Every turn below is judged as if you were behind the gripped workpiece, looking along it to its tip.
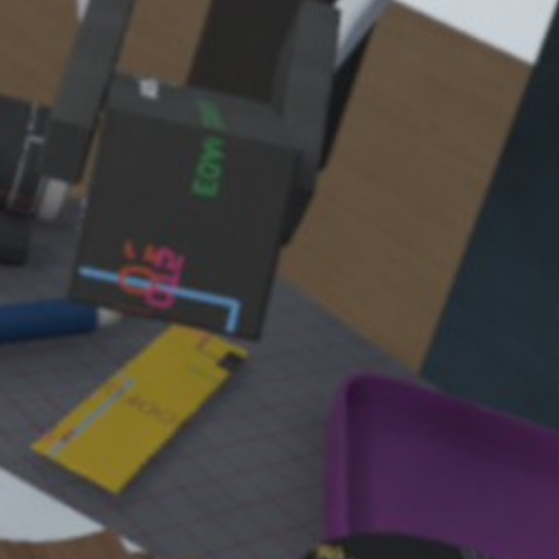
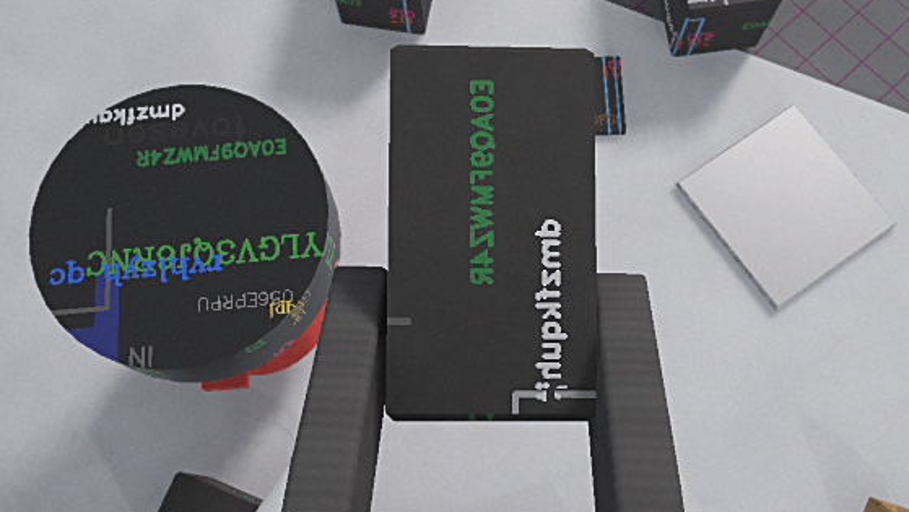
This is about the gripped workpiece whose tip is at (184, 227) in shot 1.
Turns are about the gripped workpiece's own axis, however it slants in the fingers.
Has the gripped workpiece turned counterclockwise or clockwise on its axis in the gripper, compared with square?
Clockwise
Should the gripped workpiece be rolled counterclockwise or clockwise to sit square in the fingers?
Counterclockwise
